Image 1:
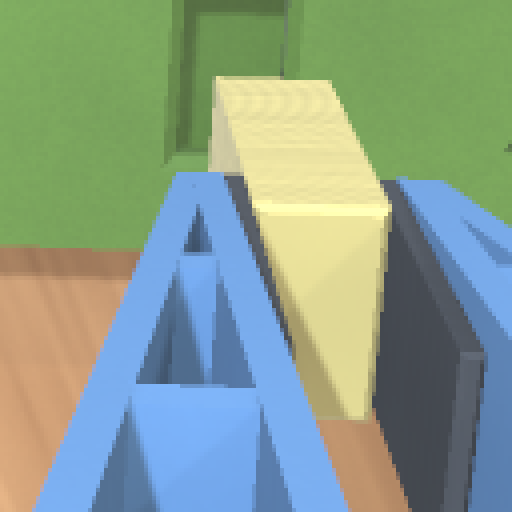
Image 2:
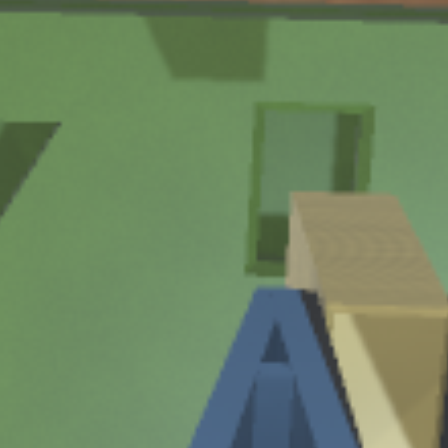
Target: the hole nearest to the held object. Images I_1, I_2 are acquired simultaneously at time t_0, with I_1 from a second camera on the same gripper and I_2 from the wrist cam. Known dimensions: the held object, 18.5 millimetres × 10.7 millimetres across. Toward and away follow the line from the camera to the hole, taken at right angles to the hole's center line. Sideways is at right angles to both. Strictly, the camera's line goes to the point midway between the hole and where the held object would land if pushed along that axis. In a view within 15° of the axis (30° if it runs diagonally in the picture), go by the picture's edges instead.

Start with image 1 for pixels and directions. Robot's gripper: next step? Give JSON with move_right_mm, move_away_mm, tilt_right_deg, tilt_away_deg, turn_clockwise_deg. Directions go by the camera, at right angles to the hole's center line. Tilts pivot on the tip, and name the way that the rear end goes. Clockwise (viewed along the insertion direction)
{"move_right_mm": -0.1, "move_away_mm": 0.1, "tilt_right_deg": 0, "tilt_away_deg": 0, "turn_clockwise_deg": 0}
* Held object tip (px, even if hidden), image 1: [264, 168]
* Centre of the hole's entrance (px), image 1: [233, 77]
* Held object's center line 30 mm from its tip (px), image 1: [304, 288]
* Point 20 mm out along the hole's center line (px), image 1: [251, 133]
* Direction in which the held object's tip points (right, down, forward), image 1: [0.07, -0.31, 0.95]
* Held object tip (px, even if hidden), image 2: [336, 275]
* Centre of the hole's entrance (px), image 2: [309, 191]
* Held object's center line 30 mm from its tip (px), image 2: [373, 383]
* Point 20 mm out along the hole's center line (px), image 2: [326, 241]
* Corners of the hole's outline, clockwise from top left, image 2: [266, 113], [362, 116], [350, 268], [257, 264]
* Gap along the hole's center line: 31.1 mm
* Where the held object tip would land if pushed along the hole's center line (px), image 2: [308, 192]
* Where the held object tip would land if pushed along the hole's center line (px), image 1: [233, 76]
